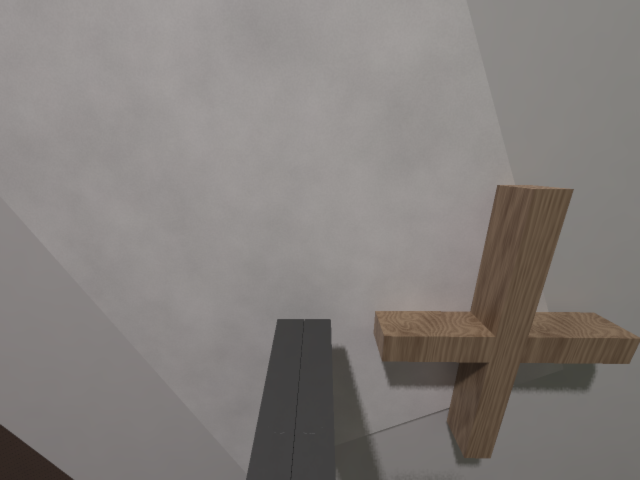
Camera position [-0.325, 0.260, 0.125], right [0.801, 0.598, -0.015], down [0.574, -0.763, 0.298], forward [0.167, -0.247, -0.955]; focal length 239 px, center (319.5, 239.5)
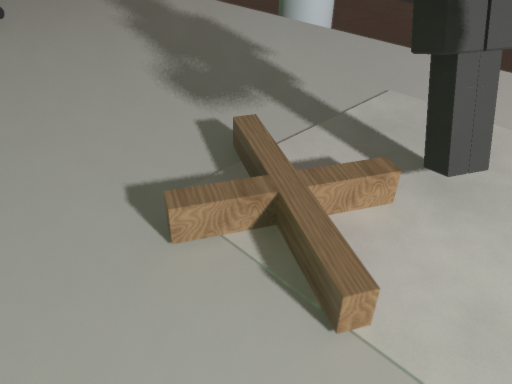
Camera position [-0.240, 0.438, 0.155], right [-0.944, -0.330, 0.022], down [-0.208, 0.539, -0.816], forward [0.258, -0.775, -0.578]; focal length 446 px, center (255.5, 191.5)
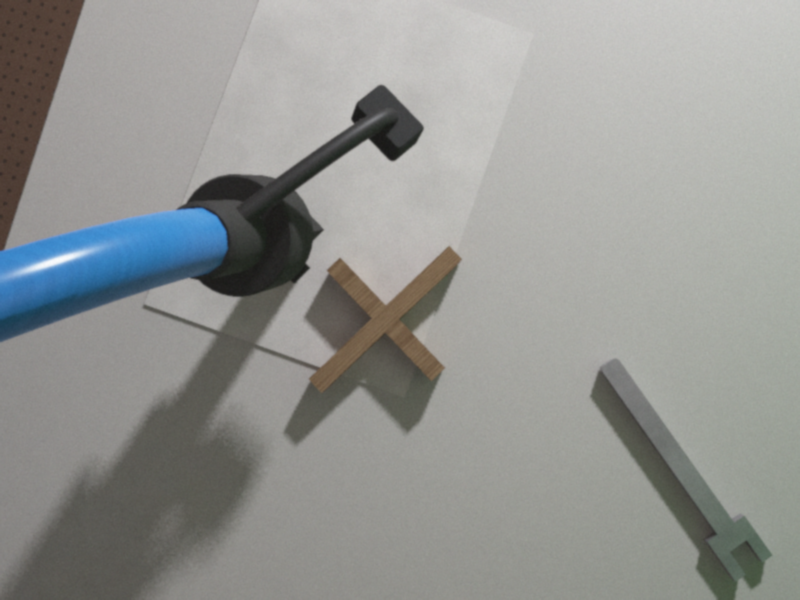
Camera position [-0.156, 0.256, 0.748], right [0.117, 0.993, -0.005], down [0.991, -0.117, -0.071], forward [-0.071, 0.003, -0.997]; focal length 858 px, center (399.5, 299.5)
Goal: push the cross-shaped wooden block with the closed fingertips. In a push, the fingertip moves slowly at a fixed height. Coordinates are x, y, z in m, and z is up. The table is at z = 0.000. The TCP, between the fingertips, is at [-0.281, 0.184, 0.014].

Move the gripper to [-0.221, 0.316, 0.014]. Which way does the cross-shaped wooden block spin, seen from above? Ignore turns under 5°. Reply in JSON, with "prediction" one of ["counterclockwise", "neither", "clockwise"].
{"prediction": "clockwise"}

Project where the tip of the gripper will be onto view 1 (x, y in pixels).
[579, 204]

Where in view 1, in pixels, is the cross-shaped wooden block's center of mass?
[493, 335]

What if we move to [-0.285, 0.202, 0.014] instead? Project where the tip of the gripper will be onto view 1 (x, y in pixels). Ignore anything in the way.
[318, 303]

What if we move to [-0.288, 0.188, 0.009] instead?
[299, 314]

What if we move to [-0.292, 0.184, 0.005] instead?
[291, 311]
